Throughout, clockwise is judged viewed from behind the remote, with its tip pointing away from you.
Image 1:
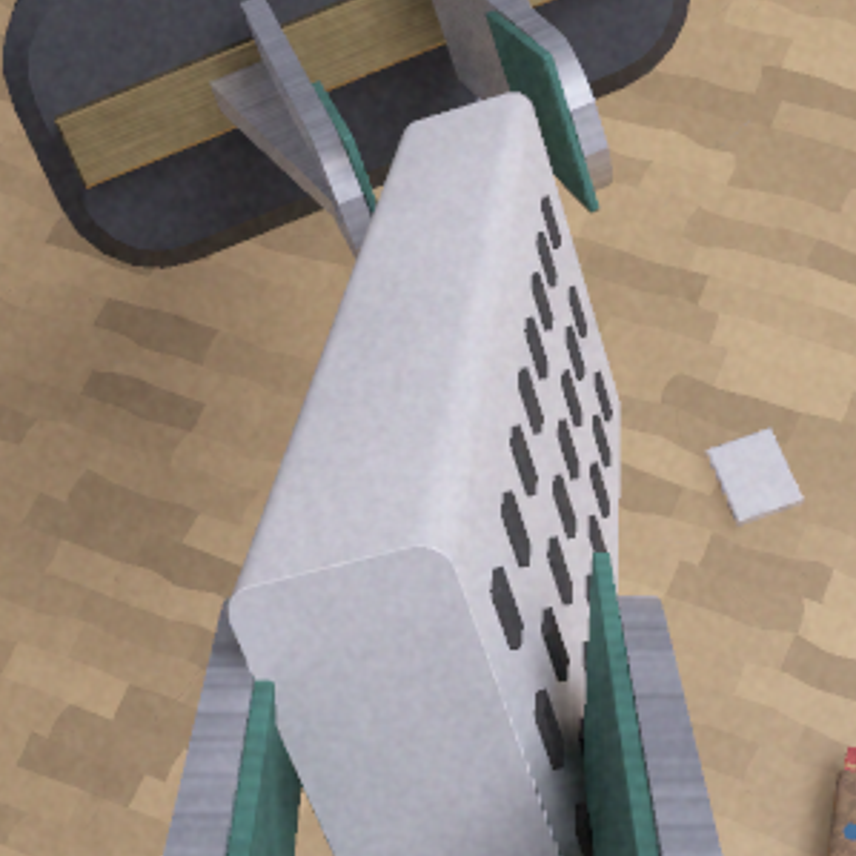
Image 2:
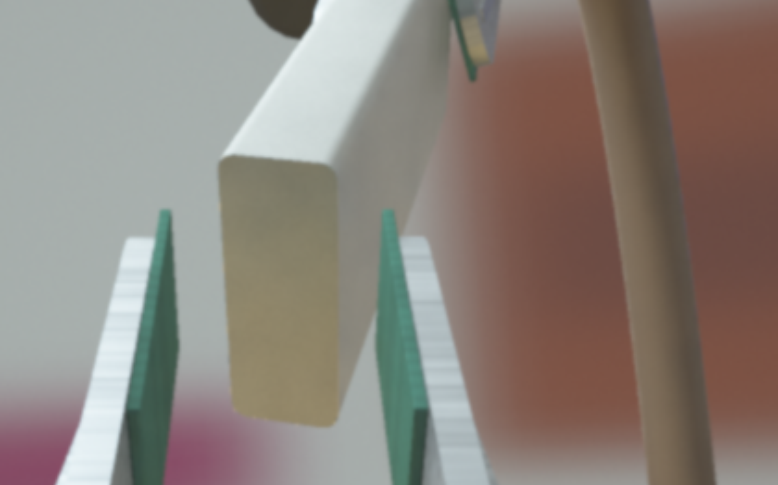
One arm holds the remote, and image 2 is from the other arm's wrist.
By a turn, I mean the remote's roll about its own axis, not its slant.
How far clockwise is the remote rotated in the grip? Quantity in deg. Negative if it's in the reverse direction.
-18
